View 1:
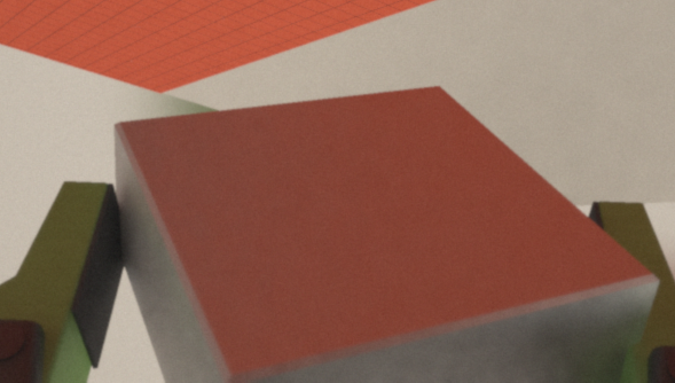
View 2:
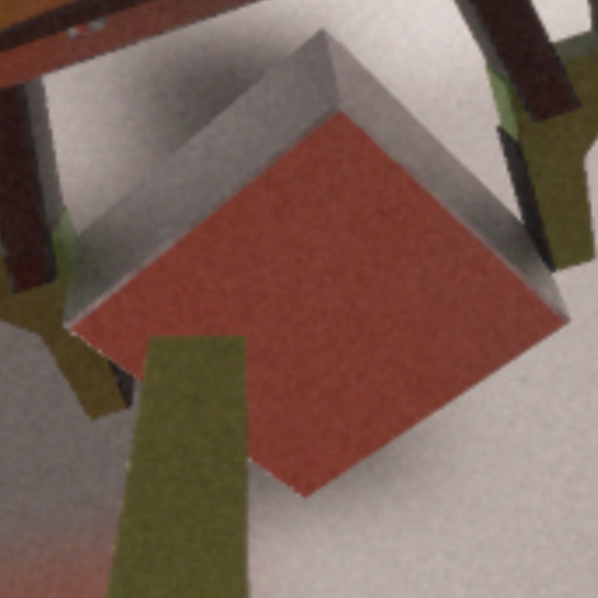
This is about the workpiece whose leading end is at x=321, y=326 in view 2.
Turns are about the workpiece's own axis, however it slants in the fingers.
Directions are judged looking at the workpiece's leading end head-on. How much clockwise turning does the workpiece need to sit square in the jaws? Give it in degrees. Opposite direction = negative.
26.0
